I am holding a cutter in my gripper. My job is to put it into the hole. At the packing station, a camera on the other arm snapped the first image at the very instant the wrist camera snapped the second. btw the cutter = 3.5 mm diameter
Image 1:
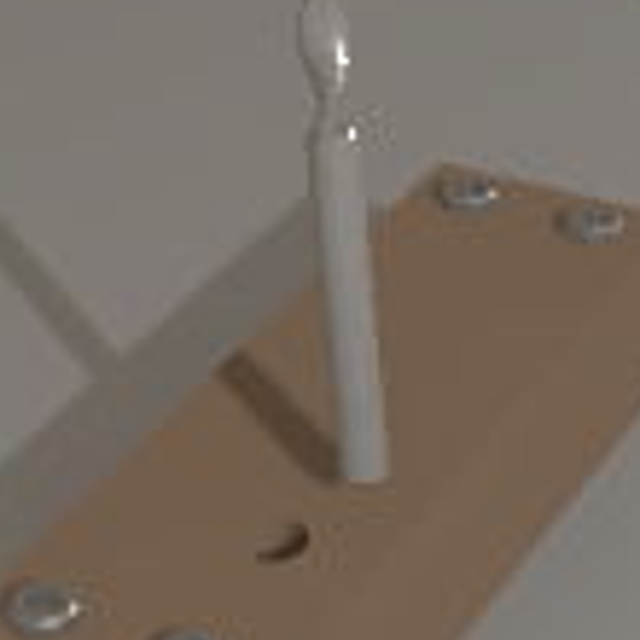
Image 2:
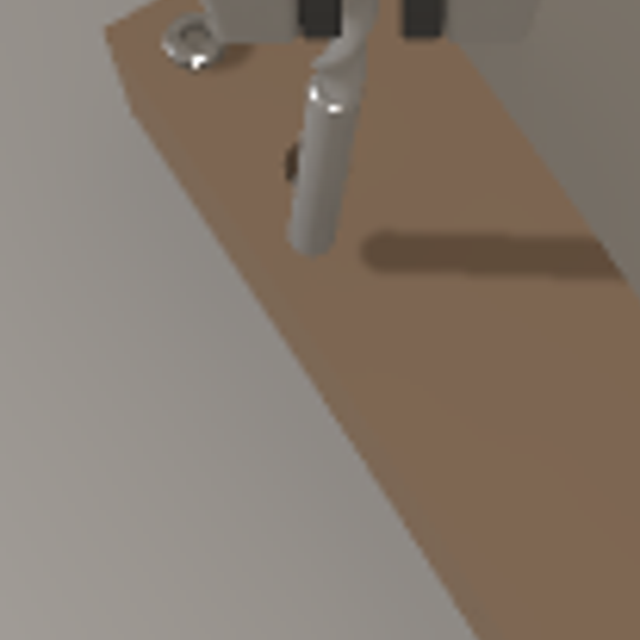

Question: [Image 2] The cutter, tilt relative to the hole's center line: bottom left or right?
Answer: left
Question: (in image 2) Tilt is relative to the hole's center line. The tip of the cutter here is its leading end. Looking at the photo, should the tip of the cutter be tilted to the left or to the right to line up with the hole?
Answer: To the right.
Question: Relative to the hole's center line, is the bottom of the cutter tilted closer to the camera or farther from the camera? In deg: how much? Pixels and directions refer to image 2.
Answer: 1.5° farther
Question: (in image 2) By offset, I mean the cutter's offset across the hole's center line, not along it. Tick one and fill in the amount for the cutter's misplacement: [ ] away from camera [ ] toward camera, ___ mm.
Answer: Toward camera, 7 mm
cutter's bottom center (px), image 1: [364, 476]
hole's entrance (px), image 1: [273, 539]
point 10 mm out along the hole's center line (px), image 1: [266, 418]
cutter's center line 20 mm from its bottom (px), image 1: [338, 209]
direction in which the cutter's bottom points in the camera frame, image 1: [0.05, 0.87, 0.49]
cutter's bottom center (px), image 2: [311, 237]
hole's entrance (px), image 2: [317, 164]
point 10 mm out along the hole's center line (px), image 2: [307, 108]
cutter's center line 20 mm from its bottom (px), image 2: [330, 123]
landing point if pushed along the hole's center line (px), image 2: [314, 250]
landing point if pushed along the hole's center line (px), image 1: [365, 507]
